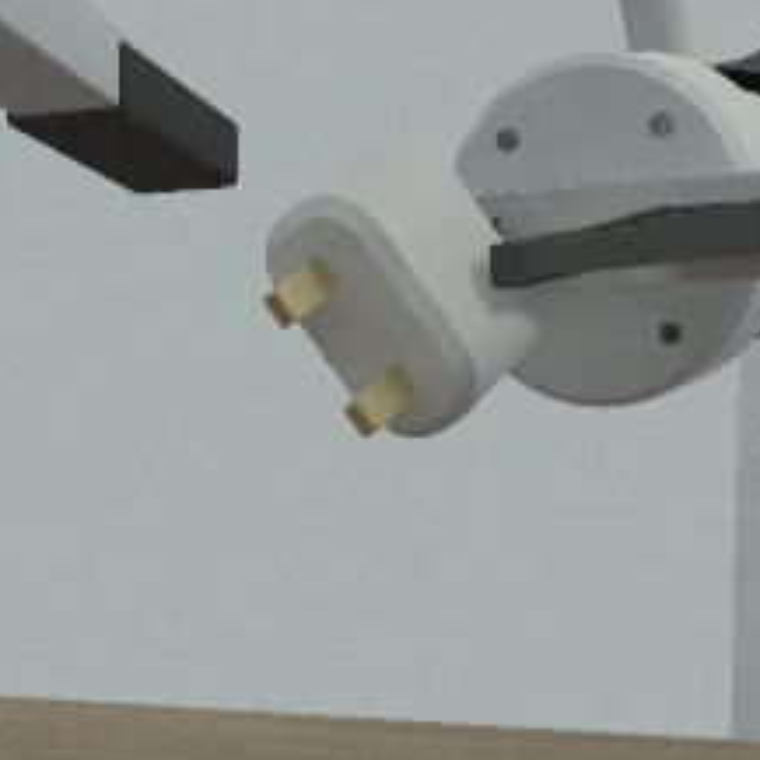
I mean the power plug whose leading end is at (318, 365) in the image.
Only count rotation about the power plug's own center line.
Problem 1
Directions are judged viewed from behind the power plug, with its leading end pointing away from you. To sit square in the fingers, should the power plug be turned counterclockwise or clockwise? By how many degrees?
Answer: Counterclockwise, 27°

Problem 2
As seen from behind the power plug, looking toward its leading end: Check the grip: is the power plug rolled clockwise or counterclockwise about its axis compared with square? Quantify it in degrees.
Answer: Clockwise, 27°
